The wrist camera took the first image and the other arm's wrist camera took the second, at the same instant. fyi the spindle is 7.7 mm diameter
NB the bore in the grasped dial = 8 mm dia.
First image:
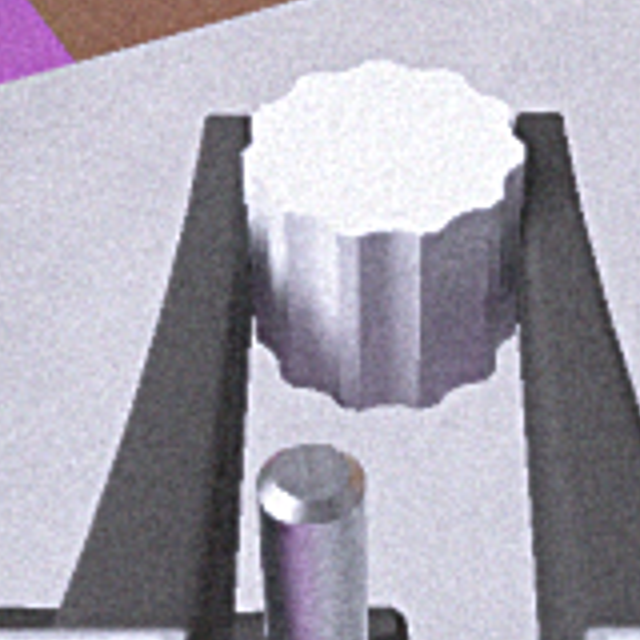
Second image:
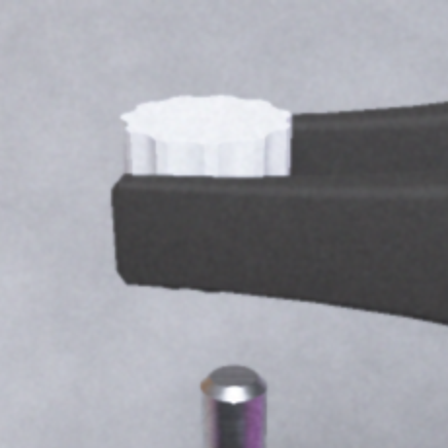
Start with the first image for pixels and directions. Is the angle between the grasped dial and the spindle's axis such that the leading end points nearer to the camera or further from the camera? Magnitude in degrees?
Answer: 0°
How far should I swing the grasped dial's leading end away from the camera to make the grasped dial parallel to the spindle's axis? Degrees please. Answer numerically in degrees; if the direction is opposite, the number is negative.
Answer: 0
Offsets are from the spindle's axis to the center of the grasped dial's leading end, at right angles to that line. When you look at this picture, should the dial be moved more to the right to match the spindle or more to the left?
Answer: left
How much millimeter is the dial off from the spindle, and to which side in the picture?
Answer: 5.2 mm to the right
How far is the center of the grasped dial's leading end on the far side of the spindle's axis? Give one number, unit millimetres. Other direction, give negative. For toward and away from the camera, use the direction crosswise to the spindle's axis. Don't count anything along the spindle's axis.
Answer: 3.2
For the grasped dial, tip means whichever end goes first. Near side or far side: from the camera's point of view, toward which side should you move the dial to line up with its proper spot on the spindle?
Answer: Near side
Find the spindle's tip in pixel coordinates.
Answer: [310, 471]
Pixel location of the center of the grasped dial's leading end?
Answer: [384, 318]
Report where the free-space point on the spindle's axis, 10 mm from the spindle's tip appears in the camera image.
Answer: [307, 368]
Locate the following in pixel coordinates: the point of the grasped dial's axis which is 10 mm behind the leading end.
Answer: [383, 204]
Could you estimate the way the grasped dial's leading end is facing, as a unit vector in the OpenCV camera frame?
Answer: [0.01, 0.77, 0.64]
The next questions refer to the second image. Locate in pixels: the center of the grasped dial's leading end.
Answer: [208, 260]
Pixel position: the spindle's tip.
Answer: [233, 376]
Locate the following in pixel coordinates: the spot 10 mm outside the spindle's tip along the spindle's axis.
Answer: [233, 292]
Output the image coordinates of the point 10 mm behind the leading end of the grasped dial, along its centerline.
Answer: [207, 167]
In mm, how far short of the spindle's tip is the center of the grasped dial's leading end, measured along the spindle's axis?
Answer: 11.3 mm
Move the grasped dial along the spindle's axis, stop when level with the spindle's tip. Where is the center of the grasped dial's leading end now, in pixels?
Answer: [210, 354]
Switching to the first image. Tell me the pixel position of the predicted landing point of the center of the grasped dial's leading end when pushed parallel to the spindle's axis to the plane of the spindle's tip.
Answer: [385, 436]
